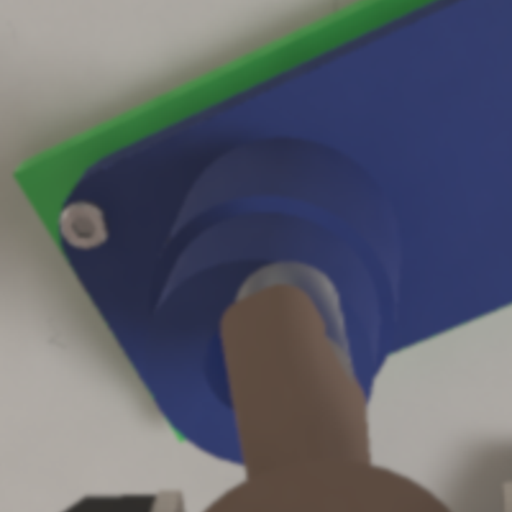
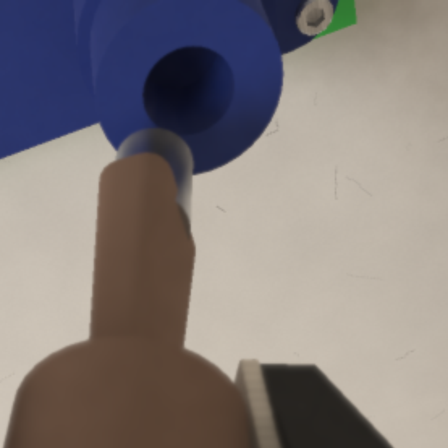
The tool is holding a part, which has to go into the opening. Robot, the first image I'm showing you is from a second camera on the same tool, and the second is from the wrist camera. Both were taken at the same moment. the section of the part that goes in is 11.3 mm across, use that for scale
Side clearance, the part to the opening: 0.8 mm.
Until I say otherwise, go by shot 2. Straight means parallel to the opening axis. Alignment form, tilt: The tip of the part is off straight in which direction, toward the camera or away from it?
The tip is off straight by 4° away from the camera.
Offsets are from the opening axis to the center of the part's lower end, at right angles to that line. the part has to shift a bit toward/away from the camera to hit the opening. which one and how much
toward, 7 mm
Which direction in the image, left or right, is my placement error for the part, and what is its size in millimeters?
Left, 7 mm
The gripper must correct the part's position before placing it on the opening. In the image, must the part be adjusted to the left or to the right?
To the right
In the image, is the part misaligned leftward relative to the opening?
Yes
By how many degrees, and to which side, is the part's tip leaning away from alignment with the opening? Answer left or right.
7 degrees, right
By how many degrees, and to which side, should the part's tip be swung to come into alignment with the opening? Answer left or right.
7 degrees, left
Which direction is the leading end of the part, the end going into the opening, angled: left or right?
right
